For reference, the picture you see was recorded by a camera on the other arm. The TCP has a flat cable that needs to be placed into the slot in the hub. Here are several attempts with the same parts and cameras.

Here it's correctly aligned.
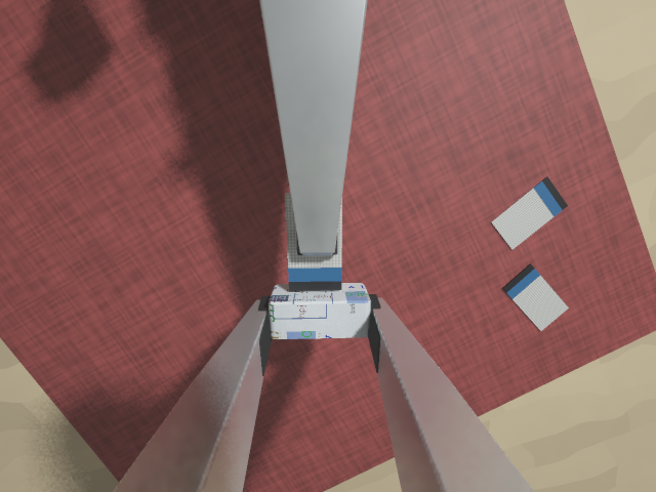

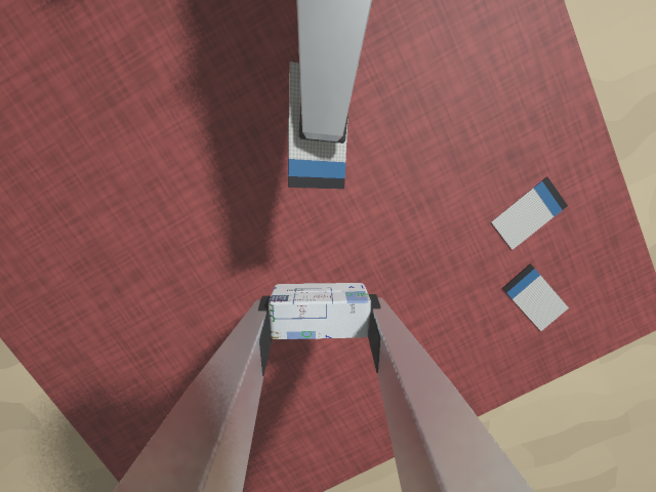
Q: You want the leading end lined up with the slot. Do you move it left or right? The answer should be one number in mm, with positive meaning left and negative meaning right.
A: +1.3

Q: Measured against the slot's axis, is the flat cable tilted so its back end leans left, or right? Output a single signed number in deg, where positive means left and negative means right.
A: -3

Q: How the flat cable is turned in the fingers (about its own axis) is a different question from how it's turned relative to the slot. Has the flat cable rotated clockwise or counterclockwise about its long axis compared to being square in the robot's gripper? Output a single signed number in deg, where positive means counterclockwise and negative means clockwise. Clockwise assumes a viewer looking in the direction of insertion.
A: +21

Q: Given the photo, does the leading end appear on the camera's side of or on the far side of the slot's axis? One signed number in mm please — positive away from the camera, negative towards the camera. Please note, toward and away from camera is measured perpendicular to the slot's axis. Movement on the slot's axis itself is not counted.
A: -5.2

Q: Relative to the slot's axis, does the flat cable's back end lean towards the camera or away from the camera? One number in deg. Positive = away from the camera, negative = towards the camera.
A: +1
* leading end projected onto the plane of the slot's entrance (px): [318, 296]

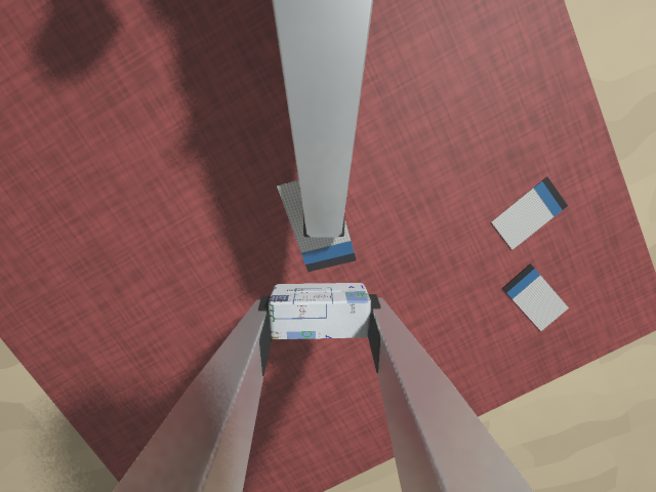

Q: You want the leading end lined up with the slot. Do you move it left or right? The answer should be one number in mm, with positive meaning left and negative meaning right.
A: +7.3

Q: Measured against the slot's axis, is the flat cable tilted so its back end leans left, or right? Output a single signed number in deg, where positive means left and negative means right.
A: +16

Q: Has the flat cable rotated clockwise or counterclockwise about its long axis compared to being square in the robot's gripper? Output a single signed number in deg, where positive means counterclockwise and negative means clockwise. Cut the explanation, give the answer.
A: -7

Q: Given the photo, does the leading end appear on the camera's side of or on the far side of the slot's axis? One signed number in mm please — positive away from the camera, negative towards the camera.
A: +9.1

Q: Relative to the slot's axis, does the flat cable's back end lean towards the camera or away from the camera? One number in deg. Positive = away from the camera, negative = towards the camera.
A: -11
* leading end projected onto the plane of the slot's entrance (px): [332, 284]

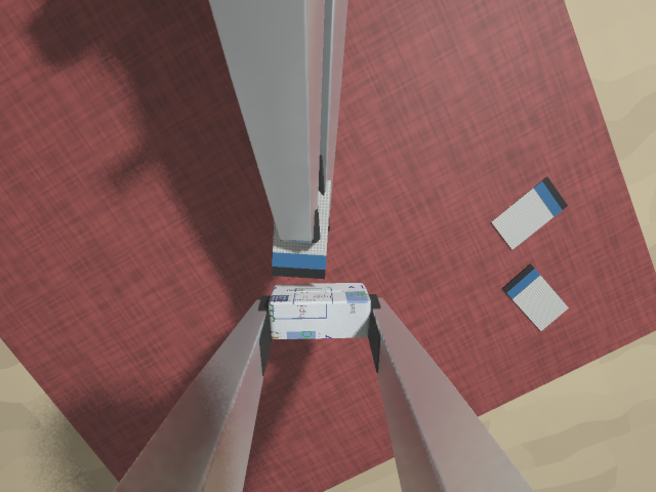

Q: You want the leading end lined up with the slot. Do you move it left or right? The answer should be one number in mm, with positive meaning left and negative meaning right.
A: -7.1

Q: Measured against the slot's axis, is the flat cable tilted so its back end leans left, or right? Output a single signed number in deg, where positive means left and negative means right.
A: -4

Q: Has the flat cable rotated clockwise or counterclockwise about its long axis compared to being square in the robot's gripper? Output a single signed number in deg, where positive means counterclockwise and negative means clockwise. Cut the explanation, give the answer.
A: +18

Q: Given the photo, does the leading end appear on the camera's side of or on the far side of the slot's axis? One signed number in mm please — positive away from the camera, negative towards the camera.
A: +0.6

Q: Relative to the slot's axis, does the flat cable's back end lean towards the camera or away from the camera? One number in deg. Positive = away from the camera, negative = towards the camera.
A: +8
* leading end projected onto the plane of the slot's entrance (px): [298, 291]

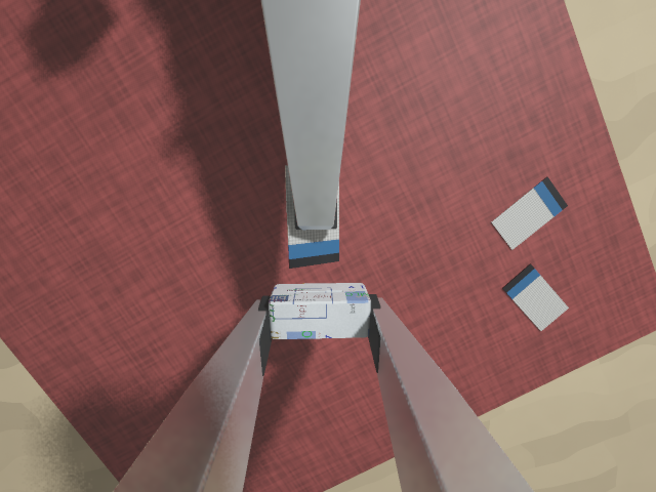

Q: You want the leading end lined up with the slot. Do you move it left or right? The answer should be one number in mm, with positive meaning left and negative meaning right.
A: -0.1

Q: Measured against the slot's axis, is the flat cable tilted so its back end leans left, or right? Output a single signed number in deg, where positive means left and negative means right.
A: 0

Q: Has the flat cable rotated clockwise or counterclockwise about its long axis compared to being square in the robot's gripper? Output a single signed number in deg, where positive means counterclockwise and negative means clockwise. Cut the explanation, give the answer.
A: +24

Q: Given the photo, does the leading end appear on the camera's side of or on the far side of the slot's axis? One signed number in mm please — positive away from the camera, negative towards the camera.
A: +2.1

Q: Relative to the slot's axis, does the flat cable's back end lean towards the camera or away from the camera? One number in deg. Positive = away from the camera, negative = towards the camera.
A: -2
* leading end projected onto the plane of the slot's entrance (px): [315, 290]

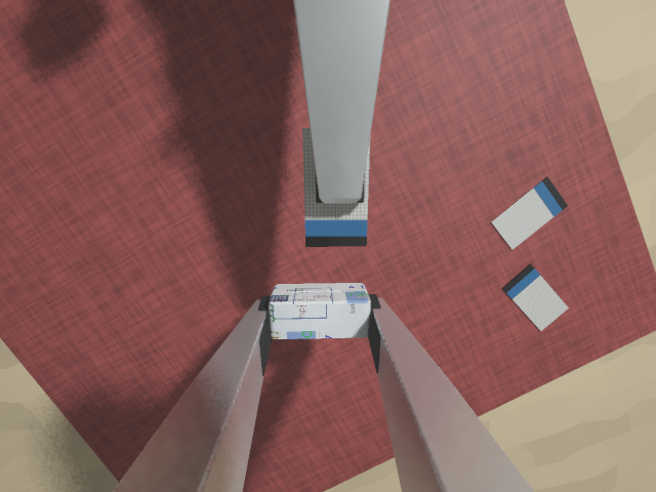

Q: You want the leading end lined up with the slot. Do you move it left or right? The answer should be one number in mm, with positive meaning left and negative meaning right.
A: +8.3

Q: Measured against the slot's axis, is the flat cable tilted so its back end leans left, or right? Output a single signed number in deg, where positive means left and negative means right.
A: 0

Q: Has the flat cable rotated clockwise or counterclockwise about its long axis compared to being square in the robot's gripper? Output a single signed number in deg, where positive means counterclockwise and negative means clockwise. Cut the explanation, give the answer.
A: 0

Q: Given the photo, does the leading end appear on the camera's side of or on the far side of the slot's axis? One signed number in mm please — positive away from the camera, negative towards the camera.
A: -12.9

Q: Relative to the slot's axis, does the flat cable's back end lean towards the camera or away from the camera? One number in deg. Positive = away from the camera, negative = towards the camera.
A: -3
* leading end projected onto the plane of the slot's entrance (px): [336, 304]

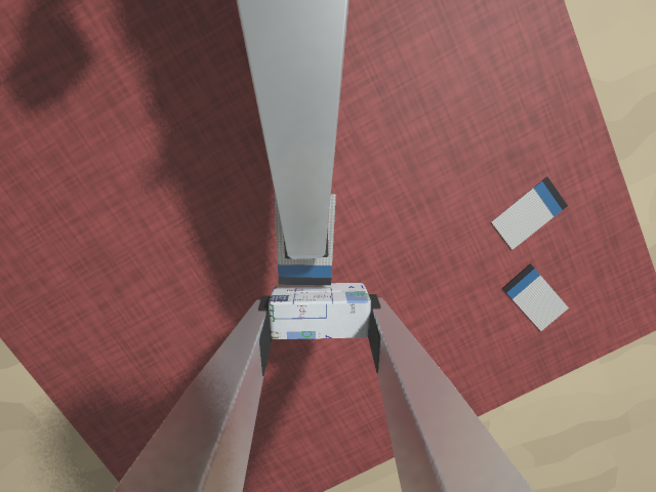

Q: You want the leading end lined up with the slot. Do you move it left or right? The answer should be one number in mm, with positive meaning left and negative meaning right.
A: -4.5

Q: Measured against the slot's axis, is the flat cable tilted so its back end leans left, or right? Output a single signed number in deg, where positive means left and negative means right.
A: -2

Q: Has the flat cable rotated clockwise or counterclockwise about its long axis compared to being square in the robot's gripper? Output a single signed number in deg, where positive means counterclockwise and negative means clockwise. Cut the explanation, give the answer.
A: 0

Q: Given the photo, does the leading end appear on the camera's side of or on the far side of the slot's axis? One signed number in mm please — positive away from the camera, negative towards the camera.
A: +2.1

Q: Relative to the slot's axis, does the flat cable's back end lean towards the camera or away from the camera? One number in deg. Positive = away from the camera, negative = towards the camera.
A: -16
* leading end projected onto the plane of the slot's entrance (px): [305, 290]

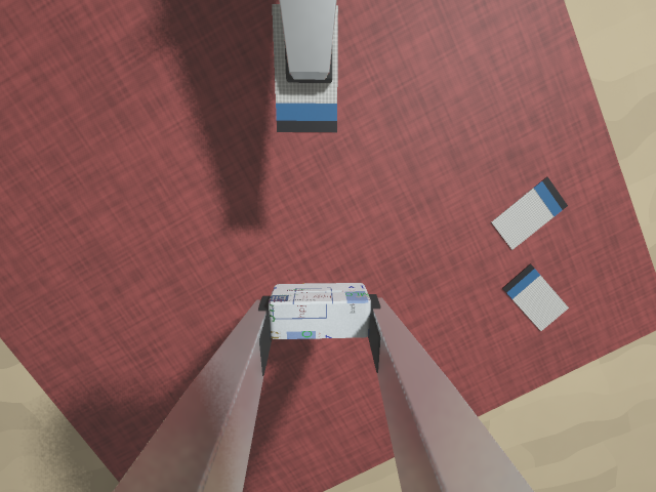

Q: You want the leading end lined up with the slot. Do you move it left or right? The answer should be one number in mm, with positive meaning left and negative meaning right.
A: -2.1

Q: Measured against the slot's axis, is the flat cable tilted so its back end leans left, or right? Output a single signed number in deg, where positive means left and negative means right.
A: 0

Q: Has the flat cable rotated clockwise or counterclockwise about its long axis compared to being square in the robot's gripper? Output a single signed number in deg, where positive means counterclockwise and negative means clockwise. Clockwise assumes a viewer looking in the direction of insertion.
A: 0

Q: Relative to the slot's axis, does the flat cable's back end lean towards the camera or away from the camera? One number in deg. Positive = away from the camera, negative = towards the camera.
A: 0
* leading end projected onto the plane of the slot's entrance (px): [310, 291]
